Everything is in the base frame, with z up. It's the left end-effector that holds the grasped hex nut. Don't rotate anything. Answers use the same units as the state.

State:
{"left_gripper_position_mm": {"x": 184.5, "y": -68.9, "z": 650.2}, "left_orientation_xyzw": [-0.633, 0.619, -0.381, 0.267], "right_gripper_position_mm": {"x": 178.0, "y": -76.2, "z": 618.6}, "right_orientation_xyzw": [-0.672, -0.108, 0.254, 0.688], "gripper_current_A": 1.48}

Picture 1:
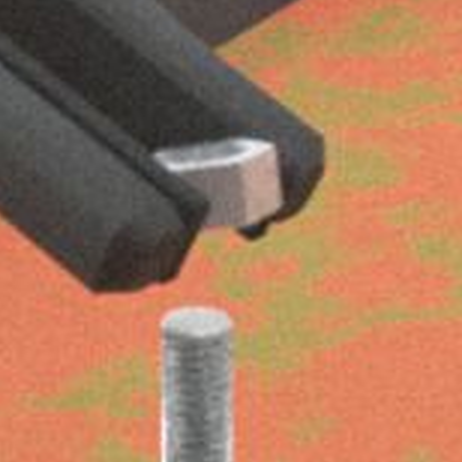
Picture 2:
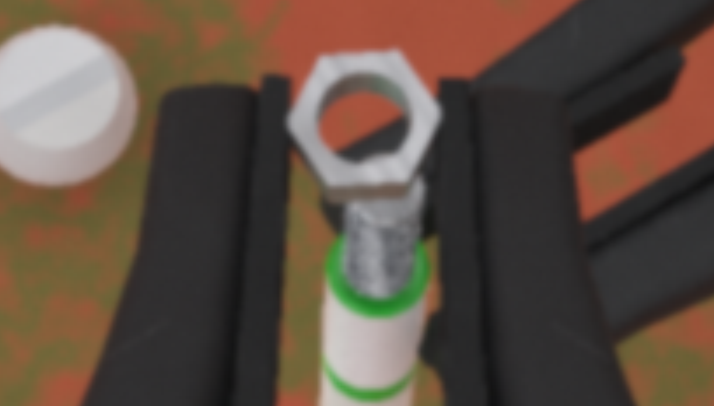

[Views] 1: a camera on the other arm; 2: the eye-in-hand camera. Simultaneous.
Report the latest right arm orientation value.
[-0.672, -0.108, 0.254, 0.688]

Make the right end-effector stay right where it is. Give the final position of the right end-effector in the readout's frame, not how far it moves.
{"x": 178.0, "y": -76.2, "z": 618.6}
